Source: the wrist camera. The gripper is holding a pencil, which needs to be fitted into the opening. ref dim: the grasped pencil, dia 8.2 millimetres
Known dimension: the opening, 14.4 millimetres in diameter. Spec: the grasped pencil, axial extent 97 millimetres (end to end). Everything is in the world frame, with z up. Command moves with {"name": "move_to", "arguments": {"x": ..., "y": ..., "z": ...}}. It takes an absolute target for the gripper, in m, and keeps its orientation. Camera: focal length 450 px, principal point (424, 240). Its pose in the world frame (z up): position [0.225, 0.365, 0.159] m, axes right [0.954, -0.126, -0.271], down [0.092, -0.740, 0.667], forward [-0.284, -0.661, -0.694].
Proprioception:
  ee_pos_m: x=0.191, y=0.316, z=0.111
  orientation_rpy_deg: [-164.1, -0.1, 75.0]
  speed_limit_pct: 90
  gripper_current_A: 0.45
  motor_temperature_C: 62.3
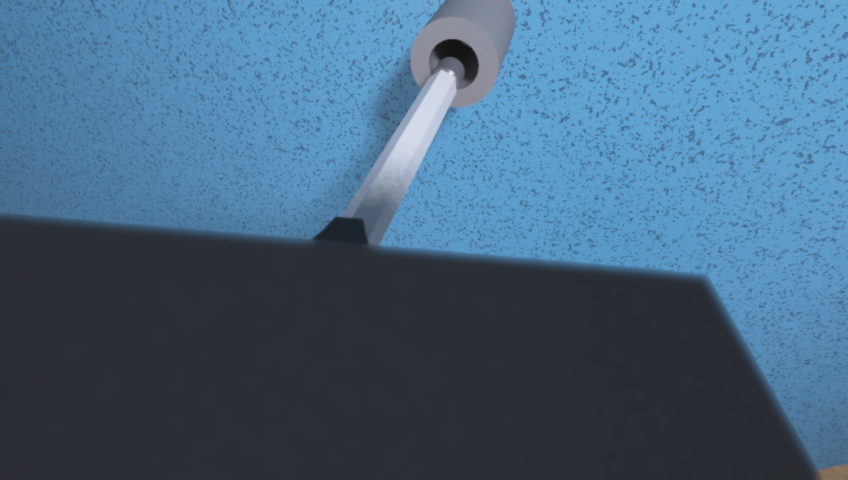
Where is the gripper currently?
x=0.191, y=0.316, z=0.111

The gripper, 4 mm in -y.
{"name": "move_to", "arguments": {"x": 0.191, "y": 0.312, "z": 0.111}}
